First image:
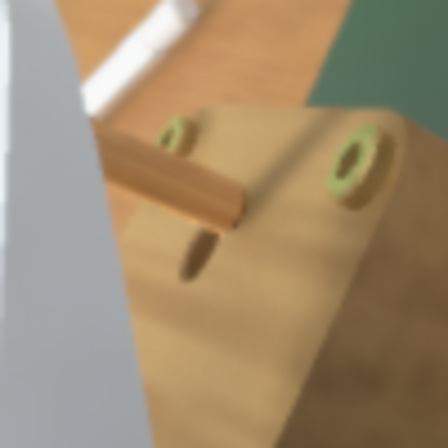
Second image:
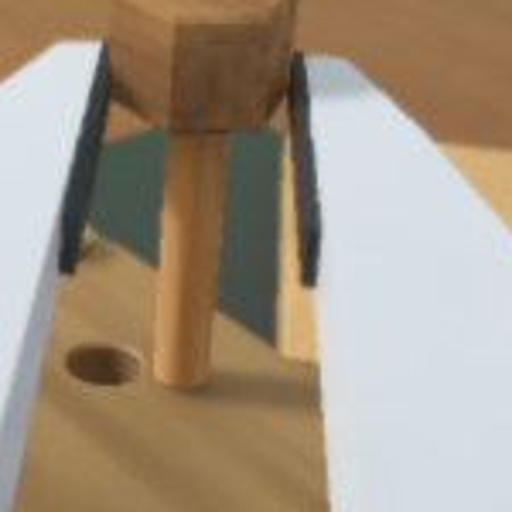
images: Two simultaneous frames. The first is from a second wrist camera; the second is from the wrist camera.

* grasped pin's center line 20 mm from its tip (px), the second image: (195, 169)
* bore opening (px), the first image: (201, 246)
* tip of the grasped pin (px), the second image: (181, 377)
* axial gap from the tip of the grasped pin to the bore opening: 0.3 mm
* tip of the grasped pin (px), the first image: (238, 211)
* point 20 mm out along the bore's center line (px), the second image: (128, 148)
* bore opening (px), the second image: (104, 362)
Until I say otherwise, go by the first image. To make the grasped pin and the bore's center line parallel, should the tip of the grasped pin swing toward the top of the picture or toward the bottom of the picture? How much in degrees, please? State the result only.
5.4 degrees down
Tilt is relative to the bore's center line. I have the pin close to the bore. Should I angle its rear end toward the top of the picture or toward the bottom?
Top
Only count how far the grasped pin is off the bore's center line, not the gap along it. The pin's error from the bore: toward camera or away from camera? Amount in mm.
Toward camera, 5.5 mm.
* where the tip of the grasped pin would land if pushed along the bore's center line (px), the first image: (241, 213)
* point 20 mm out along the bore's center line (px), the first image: (16, 144)
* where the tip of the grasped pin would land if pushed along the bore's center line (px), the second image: (181, 380)
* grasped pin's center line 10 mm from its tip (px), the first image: (141, 169)
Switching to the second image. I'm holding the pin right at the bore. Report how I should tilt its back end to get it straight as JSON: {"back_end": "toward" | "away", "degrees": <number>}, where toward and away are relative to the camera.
{"back_end": "away", "degrees": 5.3}
